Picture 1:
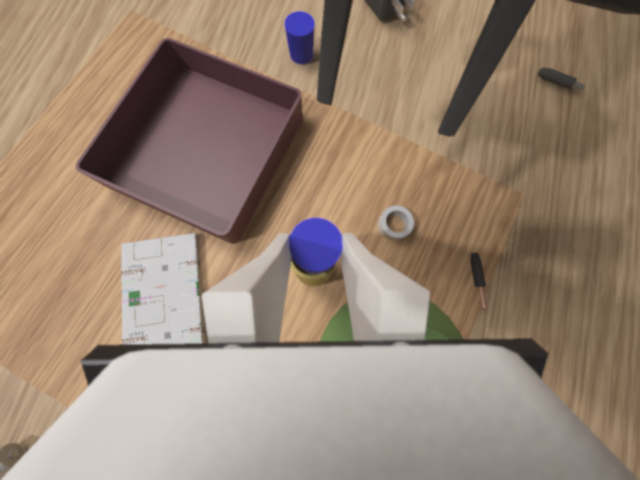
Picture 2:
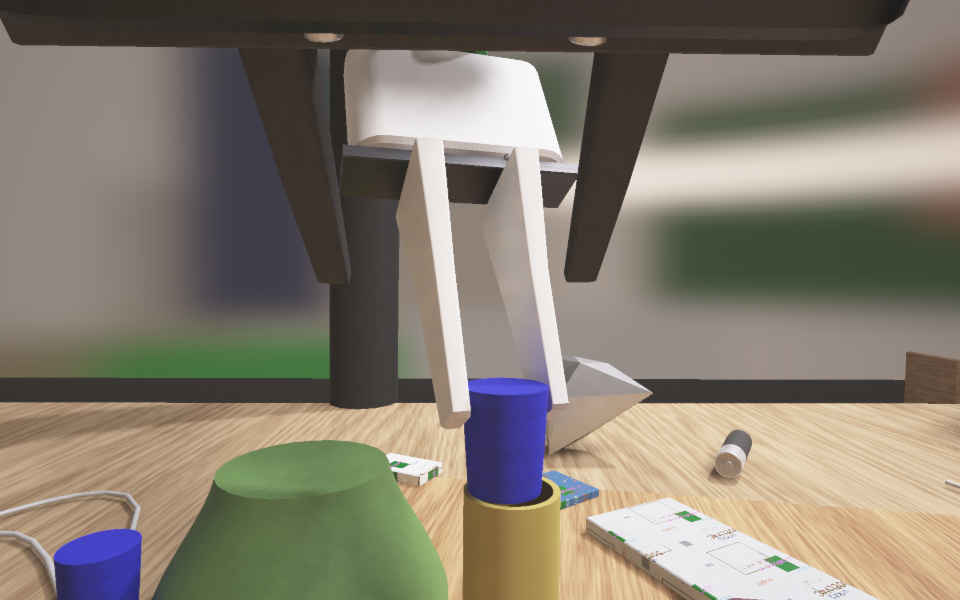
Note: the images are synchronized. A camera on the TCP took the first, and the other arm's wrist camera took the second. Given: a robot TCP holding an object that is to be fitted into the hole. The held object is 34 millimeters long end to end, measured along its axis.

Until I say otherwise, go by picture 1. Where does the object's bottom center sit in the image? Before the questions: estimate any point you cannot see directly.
[316, 254]
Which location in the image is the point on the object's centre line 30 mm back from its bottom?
[315, 245]
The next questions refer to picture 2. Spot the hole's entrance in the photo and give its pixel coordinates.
[511, 489]
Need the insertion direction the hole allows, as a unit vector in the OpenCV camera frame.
[-0.01, 1.00, 0.04]
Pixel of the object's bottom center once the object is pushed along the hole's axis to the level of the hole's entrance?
[504, 489]
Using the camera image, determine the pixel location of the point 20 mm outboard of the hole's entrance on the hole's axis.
[512, 428]
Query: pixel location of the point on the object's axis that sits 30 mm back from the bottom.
[505, 396]
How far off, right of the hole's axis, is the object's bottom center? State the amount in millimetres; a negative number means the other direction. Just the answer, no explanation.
-2
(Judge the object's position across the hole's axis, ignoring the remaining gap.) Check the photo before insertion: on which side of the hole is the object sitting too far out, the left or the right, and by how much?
The left, 2 mm
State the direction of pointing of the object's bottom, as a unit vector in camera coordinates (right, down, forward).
[-0.01, 1.00, 0.03]
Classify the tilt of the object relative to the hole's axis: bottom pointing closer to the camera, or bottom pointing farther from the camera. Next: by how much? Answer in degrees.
0 deg
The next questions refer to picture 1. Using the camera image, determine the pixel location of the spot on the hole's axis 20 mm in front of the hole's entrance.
[311, 247]
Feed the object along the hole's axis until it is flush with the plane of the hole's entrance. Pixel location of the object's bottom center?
[316, 254]
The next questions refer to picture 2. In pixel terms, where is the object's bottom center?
[504, 488]
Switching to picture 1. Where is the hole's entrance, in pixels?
[312, 253]
